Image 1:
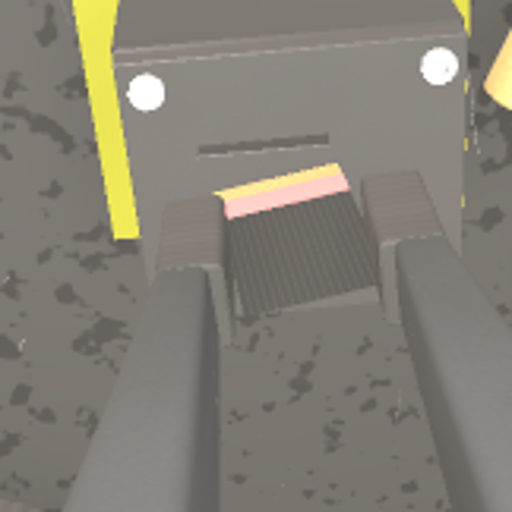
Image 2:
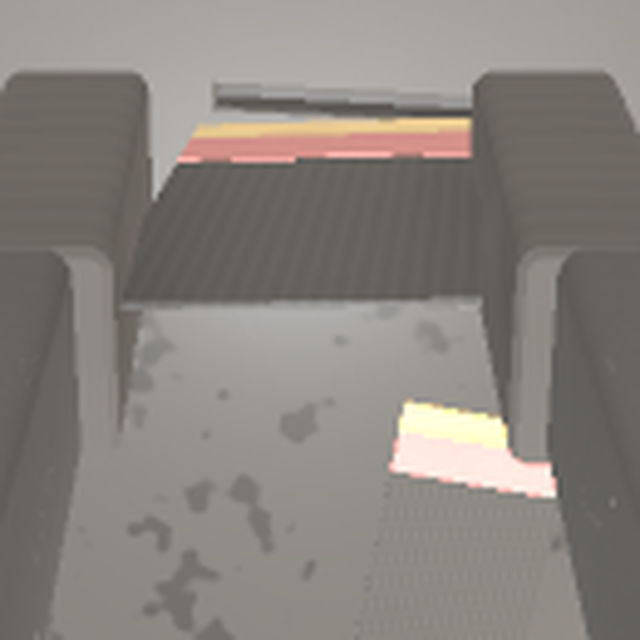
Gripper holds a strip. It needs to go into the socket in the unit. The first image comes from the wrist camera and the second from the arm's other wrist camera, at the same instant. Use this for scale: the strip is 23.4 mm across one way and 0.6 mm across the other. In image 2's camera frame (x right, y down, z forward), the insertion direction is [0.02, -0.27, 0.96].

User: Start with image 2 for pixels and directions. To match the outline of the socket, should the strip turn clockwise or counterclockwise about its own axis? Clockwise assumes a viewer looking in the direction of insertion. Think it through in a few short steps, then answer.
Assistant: Across its tip, its midline runs from (203,128) to (481,120)
Matched to the socket, that would run from (203,113) to (480,136)
So it's rolled about 6° counterclockwise
Final answer: Clockwise
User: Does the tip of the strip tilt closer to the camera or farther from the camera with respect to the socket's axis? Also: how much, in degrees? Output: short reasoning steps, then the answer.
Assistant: If it were straight, the strip would be seen about 17° from end-on
It's seen about 16° from end-on
Its tail end leans 17 - 16 = 1° closer to the camera, so its tip points farther from the camera
Final answer: 1° farther
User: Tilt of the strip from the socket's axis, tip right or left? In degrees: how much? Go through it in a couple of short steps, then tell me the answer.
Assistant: Tip at (341,124)
30 mm back along its center line: (300,249)
If it were straight, that would be at (344,257)
The difference has a component of 43.3 px left
At about 15.48 px/mm, that's 43.3 / 15.48 = 2.8 mm
Its tail end leans asin(2.8 / 30) = 5° that way, so its tip points right
Final answer: 5° right
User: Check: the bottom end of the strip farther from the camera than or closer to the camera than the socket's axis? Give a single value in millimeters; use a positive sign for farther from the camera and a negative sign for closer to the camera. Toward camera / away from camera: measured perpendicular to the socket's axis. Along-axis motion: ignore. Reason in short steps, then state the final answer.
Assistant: Image 2: tip at (341,124), socket at (355,104)
Image 1: tip at (275,179), socket at (263,145)
Let g be the gap along the axis, d the offset away from image 2's camera, and s the offset to the right in image 2
s ≈ -1.3 mm
In image 2 it looks 1.6 mm out along the axis: 0.27 g + 0.96 d + 0.01 s = 1.6
In image 1 it looks 6.3 mm out along the axis: 0.44 g - 0.9 d + 0.05 s = 6.3
Solving: g = 11.4 mm, d = -1.5 mm
Final answer: -1.5
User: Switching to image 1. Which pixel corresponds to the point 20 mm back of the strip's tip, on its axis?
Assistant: (295,234)
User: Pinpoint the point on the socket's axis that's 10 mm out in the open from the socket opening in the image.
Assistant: (267,169)
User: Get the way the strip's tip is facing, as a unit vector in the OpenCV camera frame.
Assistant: [-0.17, -0.55, 0.82]
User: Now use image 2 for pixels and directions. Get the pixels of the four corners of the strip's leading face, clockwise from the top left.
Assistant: (203,124), (481,116), (481,124), (204,132)
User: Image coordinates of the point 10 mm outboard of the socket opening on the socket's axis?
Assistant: (357,137)
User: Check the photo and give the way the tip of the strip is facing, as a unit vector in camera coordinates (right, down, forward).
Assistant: [0.11, -0.26, 0.96]
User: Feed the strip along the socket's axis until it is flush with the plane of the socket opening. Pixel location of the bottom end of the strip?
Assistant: (340,87)
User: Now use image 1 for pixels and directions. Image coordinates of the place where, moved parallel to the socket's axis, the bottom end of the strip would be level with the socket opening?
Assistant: (271,151)
